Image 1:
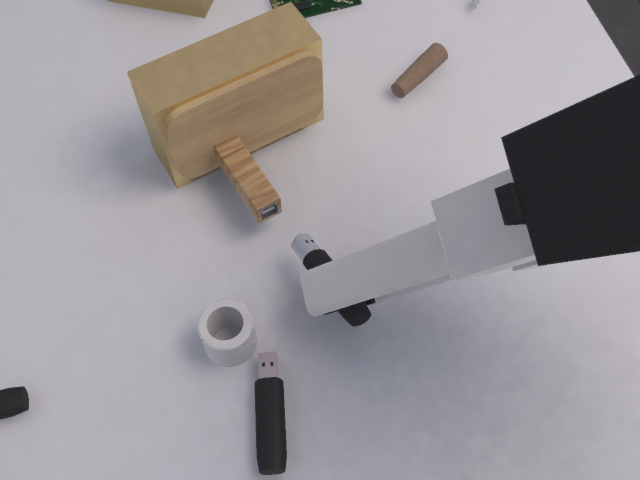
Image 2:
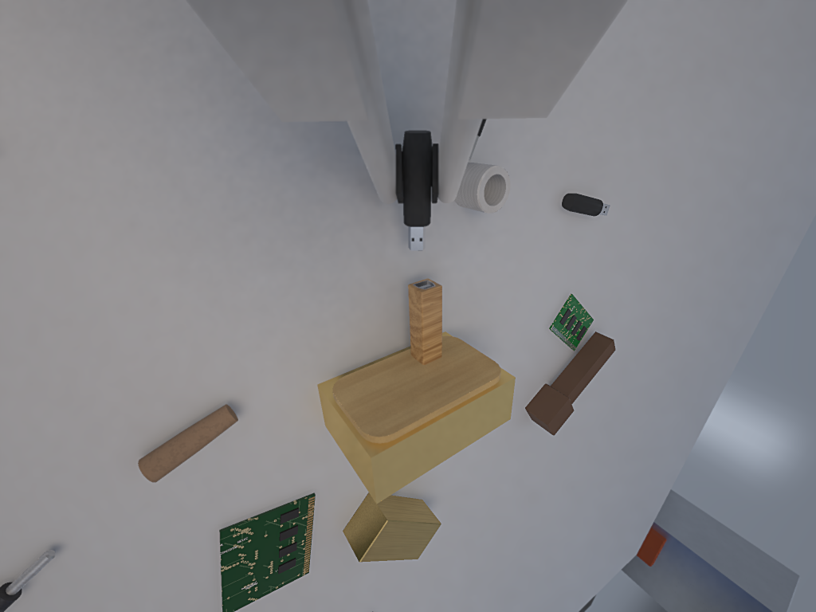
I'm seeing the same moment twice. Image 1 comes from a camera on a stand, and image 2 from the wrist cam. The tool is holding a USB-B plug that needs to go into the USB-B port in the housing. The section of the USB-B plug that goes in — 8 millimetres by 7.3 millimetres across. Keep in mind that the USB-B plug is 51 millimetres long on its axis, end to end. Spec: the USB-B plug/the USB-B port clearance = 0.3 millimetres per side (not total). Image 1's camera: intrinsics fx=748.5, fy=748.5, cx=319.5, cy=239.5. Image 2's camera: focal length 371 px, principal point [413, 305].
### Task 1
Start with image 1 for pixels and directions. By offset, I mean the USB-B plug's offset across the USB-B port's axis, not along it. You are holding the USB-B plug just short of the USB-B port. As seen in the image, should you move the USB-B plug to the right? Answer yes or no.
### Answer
No
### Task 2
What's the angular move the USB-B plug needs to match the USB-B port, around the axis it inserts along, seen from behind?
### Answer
36 degrees counterclockwise
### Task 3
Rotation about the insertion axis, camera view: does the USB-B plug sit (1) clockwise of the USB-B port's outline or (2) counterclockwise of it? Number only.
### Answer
1
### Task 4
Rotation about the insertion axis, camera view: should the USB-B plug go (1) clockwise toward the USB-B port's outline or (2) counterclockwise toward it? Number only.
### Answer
2
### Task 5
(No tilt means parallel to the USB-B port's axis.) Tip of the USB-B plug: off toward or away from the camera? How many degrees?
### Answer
Away, 5°
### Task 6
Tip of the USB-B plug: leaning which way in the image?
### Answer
Left
